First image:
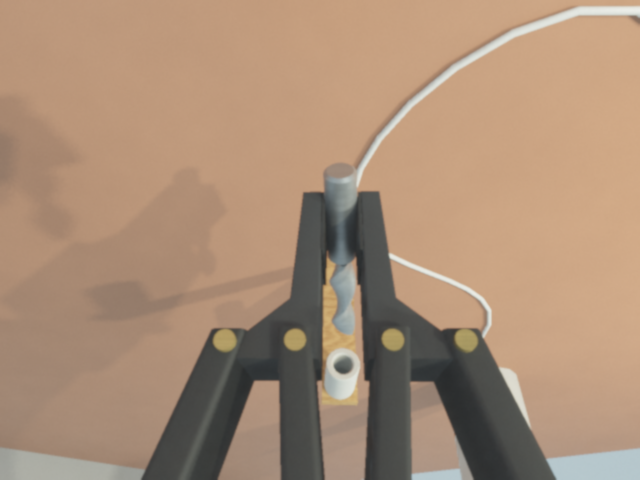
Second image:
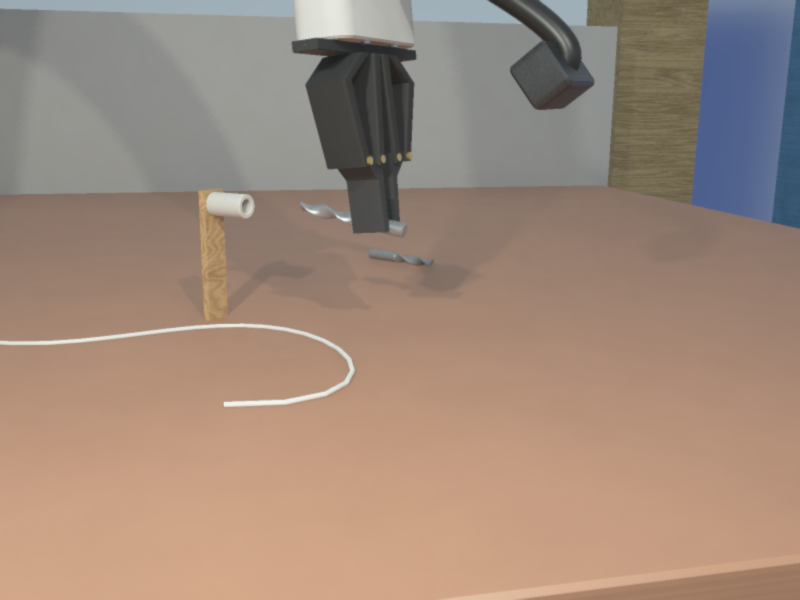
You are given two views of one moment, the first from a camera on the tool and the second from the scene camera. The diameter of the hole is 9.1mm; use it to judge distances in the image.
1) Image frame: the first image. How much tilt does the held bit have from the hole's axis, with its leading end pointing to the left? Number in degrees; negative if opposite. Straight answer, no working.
-5

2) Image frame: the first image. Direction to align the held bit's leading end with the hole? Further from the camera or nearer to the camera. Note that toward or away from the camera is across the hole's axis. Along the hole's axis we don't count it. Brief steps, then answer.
The first image: leading end at [343, 328], hole at [343, 363]
The second image: leading end at [302, 206], hole at [247, 206]
Let g be the gap along the axis, d the offset away from the first image's camera, and s the offset to the right in the first image
s ≈ -2.1 mm
In the first image it looks 12.5 mm out along the axis: 0.37 g + 0.93 d + 0.01 s = 12.5
In the second image it looks 33.6 mm out along the axis: 0.77 g - 0.63 s = 33.6
Solving: g = 41.9 mm, d = -3.2 mm
Answer: Further

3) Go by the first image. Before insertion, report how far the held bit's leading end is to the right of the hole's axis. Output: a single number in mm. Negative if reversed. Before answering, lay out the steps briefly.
Leading end at [343, 328], hole at [343, 363]
Gap along the axis ≈ 41.7 mm
Pushed straight in, it lands at [337, 369]
Its miss has a component of 4.8 px to the left
Scale that way ≈ 2.23 px/mm
Offset = 4.8 / 2.23 = 2.2 mm
Answer: -2.2

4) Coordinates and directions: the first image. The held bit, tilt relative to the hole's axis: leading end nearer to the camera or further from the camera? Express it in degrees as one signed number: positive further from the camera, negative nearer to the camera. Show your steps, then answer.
If it were straight, the held bit would be seen about 26° from end-on
It's seen about 34° from end-on
Its rear end leans 34 - 26 = 8° further from the camera, so its leading end points nearer to the camera
Answer: -8
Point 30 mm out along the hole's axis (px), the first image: [347, 335]
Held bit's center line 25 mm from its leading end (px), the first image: [342, 284]
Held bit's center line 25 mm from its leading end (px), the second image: [338, 214]
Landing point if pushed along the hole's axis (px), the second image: [249, 202]

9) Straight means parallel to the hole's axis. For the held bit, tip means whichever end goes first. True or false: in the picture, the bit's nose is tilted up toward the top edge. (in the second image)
True

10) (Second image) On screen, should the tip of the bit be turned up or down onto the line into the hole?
down
